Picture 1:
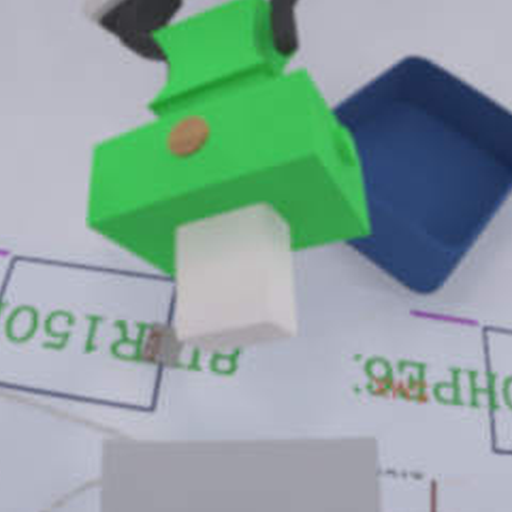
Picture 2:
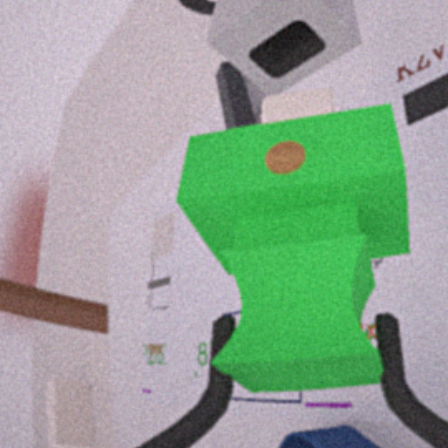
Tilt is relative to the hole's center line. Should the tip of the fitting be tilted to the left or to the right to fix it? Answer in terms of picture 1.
The tip should be tilted to the left.
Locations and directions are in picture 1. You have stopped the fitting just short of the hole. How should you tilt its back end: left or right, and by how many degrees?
Right, 2°
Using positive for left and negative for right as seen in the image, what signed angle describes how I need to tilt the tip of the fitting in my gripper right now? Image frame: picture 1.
2°
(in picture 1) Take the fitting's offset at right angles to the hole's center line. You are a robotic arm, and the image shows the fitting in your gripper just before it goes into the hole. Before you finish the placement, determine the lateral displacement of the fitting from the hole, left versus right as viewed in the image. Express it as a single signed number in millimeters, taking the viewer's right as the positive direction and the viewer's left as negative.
-1.9 mm
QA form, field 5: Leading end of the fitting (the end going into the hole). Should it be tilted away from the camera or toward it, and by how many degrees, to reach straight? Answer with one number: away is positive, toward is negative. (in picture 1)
-3°
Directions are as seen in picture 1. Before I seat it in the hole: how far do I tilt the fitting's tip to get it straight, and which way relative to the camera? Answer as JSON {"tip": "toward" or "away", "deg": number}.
{"tip": "toward", "deg": 3}
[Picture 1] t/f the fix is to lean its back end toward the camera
false
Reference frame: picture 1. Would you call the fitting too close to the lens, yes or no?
No
